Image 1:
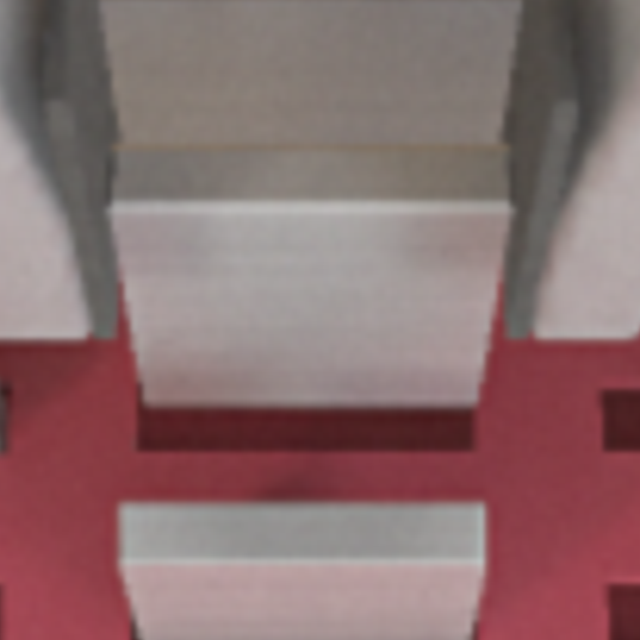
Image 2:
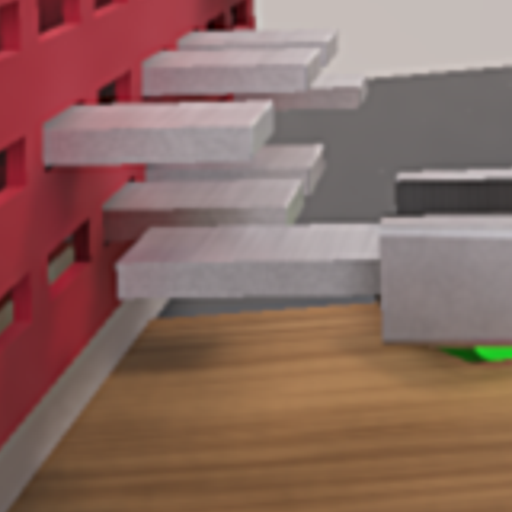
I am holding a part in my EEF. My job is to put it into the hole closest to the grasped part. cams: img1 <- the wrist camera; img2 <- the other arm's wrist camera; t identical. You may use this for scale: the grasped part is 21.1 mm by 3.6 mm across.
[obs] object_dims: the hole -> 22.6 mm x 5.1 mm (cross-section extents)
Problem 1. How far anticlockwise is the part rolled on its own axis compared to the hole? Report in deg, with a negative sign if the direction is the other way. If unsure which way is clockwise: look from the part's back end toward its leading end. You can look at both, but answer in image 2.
0.0
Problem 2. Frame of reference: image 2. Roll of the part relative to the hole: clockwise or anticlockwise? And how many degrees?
0.0°
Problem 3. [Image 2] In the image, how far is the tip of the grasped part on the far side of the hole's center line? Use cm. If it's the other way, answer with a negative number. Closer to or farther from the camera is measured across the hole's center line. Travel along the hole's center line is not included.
0.0
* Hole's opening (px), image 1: [305, 415]
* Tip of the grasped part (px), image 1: [310, 378]
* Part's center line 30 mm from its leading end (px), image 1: [310, 211]
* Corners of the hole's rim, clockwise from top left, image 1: [136, 379], [474, 378], [476, 452], [134, 453]
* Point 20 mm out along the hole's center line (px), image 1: [303, 319]
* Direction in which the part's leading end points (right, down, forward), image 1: [0.00, 0.31, 0.95]
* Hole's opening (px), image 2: [70, 258]
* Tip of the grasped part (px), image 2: [133, 261]
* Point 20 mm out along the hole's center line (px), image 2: [255, 255]
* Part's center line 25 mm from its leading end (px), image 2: [367, 257]
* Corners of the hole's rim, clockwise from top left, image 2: [47, 254], [88, 217], [90, 261], [49, 303]
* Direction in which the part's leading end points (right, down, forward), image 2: [-1.00, 0.03, 0.08]
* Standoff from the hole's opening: 0.7 cm
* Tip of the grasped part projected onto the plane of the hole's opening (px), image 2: [69, 262]
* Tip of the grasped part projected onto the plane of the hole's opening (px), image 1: [311, 410]
